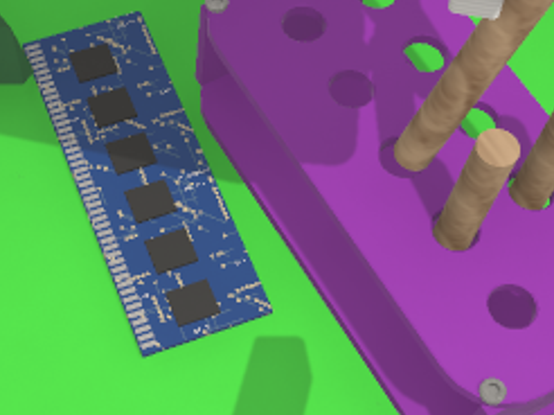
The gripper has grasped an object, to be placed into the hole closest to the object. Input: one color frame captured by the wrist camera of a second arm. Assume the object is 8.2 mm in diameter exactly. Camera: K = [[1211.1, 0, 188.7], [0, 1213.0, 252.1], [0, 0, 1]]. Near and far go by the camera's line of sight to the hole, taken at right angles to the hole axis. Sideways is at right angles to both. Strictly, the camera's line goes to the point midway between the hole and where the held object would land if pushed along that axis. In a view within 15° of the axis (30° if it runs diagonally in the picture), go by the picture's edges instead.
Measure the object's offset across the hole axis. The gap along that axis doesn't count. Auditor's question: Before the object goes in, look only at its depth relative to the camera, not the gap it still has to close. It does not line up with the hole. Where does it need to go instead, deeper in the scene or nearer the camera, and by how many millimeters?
Deeper in the scene, 2.8 mm
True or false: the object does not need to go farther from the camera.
False
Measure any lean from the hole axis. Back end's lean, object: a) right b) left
a
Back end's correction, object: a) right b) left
b
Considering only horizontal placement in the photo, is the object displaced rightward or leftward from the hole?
It's displaced rightward.
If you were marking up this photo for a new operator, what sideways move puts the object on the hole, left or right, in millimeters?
Left, 1.7 mm
